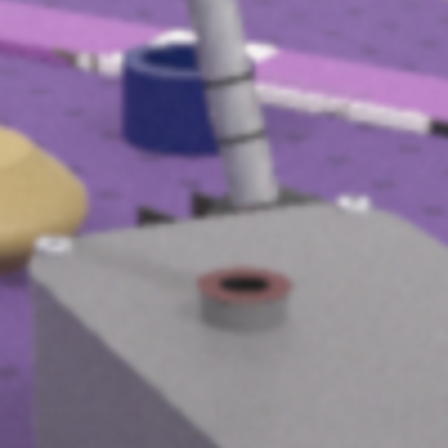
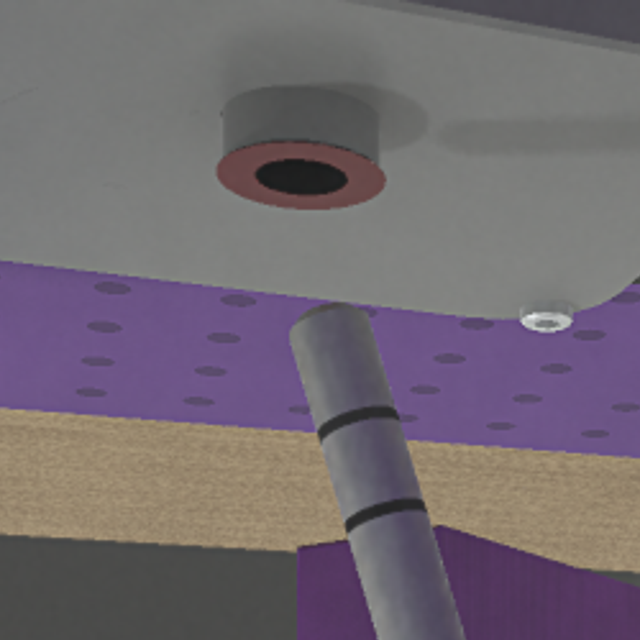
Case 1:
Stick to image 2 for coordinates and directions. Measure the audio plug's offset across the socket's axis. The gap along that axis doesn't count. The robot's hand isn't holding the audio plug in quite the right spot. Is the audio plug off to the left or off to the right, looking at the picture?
It's off to the right.
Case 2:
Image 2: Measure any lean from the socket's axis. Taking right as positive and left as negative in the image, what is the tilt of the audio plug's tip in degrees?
-16.2°
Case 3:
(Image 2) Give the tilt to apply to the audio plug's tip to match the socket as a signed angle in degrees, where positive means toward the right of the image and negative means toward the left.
+16.2°
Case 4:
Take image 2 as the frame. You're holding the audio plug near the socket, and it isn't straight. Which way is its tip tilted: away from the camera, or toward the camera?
away
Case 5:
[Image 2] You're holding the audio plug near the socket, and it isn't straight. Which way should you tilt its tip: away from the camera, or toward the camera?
toward
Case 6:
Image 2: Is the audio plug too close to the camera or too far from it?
Too far
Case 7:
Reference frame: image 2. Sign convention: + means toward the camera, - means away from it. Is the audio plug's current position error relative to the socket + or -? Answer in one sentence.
The error is -.
